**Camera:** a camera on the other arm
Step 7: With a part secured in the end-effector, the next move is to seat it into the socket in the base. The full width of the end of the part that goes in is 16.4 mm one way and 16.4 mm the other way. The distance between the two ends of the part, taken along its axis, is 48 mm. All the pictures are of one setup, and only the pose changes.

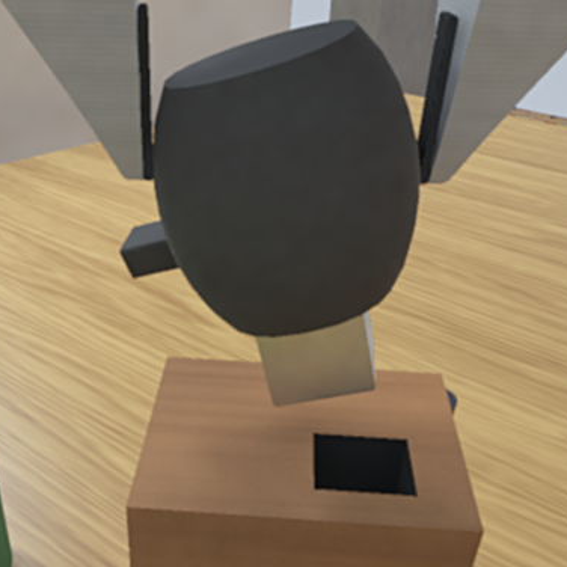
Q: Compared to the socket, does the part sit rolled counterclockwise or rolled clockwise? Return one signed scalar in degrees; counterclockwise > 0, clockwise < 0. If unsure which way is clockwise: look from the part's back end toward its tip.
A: -3
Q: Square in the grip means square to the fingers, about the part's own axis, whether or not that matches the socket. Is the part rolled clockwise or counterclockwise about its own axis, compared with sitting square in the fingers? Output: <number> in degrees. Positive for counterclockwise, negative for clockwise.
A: -11
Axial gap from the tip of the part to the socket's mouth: 12 mm

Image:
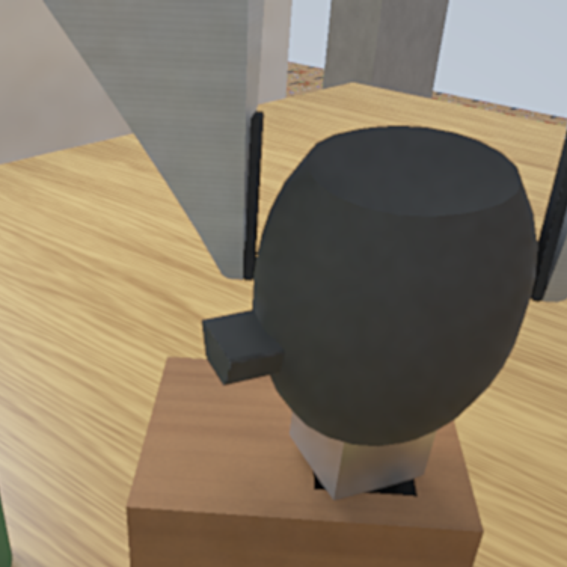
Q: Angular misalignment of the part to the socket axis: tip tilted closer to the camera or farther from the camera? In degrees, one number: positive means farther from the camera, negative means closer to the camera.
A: +8
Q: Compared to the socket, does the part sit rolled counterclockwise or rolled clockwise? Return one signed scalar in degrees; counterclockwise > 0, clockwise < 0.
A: +26
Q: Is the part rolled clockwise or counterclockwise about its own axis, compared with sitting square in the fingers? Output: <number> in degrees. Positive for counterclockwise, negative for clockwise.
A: +29
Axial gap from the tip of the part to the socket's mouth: 2 mm

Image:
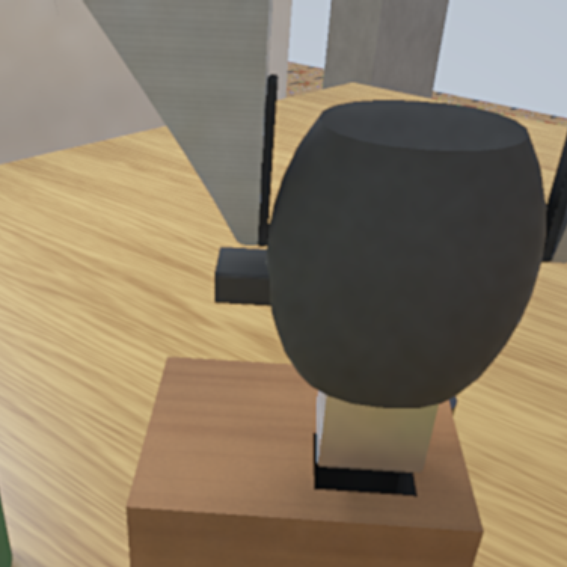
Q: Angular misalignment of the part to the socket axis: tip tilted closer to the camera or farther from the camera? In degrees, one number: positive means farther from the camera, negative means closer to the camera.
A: 0
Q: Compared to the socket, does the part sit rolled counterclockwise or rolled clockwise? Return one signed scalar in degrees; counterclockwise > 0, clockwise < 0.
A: 0
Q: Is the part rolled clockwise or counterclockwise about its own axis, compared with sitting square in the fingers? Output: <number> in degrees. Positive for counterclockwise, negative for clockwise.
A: 0
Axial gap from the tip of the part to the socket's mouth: 4 mm

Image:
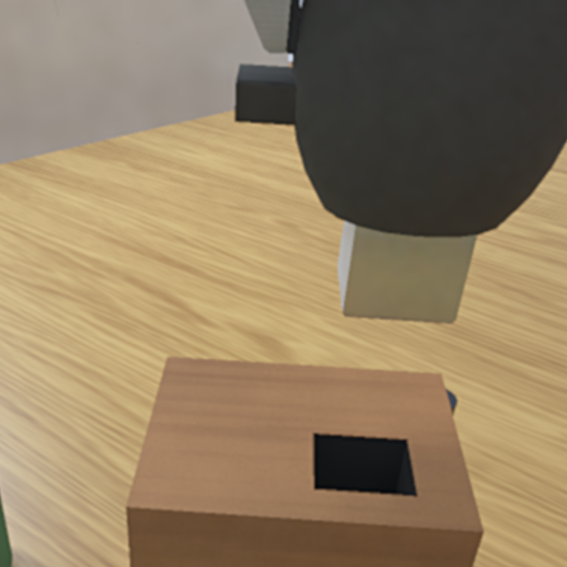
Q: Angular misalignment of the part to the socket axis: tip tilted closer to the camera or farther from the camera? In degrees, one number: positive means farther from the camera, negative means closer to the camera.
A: 0
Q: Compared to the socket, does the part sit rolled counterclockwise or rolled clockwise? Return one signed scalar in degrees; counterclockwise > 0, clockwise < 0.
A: +1
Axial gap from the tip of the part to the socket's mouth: 26 mm

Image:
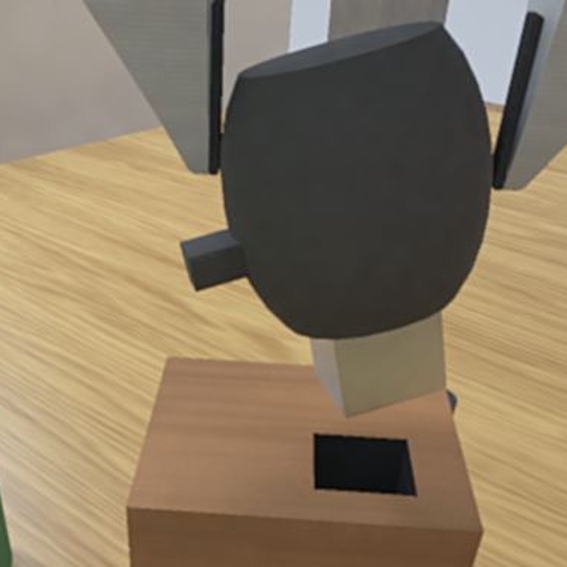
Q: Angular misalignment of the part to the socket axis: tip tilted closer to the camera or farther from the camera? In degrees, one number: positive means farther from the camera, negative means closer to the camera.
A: -2
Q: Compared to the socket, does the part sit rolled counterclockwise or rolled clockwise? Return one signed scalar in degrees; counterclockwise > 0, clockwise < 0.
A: +15
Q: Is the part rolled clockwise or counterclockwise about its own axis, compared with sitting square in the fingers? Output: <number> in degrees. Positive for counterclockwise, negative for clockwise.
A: +15
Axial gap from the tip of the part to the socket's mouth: 12 mm

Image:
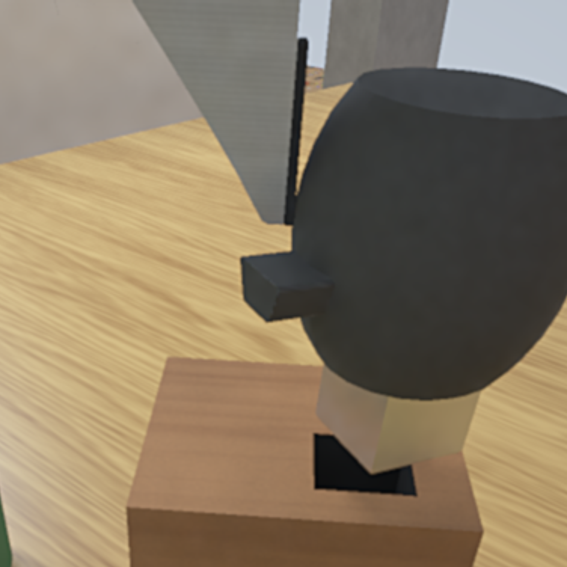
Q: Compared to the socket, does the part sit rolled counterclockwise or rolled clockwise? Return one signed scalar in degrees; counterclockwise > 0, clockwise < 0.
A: +29
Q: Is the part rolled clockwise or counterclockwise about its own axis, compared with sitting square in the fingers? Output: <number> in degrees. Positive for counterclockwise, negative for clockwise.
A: +29
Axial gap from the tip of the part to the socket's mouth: 9 mm

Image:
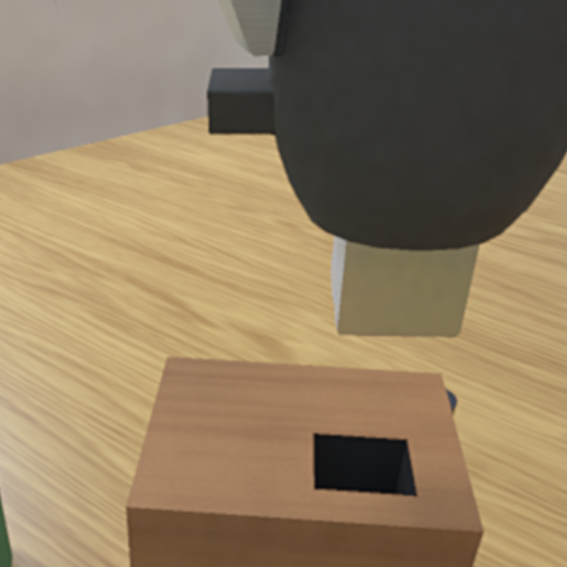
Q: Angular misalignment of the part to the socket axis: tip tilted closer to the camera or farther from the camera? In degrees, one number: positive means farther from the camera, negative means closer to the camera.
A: +3
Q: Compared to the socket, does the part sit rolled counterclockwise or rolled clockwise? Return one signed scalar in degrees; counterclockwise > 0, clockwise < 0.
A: +2
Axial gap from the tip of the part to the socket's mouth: 28 mm
